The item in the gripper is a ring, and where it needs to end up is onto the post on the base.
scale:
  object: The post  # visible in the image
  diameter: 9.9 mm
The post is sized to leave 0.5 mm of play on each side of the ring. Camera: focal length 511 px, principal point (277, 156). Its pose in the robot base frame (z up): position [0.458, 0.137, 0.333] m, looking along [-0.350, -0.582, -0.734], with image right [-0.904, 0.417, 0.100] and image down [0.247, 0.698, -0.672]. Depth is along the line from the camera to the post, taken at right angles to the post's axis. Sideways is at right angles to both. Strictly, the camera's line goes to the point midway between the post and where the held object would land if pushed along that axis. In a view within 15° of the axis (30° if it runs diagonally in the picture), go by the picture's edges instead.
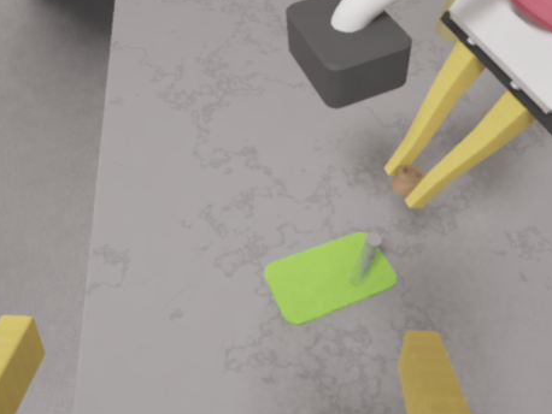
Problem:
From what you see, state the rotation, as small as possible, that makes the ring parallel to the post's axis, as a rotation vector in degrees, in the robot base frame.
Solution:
[-12, 12, 0]
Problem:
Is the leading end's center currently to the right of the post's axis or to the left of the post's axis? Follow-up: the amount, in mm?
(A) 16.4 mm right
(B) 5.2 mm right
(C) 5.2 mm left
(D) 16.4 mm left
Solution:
B
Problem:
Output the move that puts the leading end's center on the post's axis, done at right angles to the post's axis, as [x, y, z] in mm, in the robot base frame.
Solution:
[6.3, -1.6, 0.0]
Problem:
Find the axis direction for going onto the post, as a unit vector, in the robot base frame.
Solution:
[0.00, 0.00, -1.00]
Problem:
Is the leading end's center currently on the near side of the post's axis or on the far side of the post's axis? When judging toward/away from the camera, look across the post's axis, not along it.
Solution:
far side
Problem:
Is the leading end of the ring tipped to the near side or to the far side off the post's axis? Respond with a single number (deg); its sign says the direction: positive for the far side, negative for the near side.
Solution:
-17
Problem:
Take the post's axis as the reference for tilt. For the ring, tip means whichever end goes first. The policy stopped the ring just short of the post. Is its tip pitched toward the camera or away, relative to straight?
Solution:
Its tip is pitched toward the camera.
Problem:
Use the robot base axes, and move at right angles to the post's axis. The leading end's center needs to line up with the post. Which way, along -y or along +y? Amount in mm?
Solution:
1.6 mm -y
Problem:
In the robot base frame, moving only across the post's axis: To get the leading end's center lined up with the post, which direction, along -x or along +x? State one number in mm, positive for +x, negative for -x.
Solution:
6.3
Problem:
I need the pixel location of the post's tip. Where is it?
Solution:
(373, 239)
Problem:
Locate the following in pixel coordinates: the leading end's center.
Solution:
(405, 189)
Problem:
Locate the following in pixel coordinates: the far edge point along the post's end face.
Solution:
(376, 233)
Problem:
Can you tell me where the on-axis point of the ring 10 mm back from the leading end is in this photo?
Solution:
(411, 175)
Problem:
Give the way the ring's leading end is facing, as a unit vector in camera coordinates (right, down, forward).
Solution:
[-0.20, 0.84, 0.51]
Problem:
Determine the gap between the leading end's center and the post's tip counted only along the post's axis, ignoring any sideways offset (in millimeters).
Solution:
50.8
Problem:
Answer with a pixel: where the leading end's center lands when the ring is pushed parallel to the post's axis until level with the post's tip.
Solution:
(383, 238)
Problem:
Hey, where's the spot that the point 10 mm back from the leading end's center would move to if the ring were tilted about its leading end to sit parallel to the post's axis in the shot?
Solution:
(410, 178)
